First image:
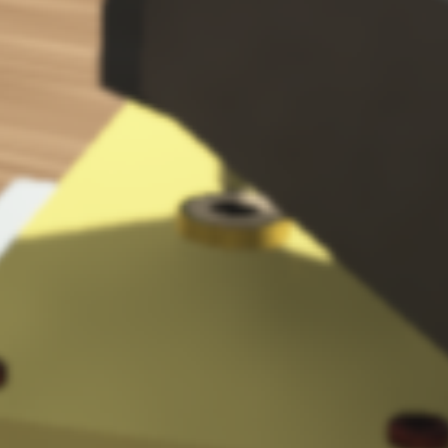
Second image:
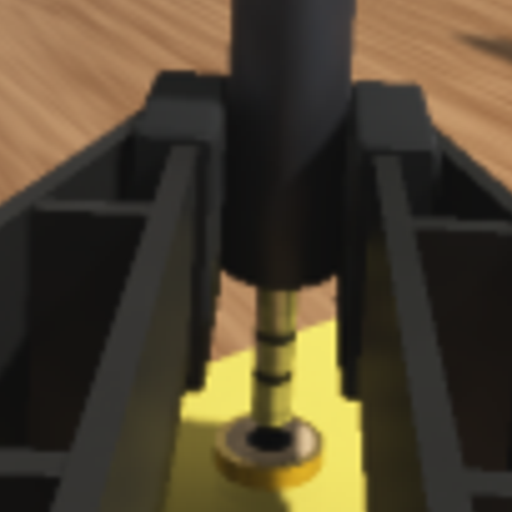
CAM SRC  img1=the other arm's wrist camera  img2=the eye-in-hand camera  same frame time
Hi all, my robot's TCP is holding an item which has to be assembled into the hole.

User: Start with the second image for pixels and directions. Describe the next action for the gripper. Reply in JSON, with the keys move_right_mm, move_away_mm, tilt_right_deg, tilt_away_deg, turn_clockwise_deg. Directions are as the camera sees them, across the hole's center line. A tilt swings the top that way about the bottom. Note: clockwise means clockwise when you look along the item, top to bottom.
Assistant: {"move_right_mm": 0.0, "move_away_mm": 0.1, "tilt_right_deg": 0, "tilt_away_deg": 0, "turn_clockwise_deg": 0}
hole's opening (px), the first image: (234,209)
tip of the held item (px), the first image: (236,189)
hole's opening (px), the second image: (269,439)
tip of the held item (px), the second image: (270,421)
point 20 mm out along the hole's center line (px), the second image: (282,214)
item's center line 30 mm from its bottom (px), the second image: (289,77)
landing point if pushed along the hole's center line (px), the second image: (269,440)
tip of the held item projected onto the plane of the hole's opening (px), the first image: (235,209)
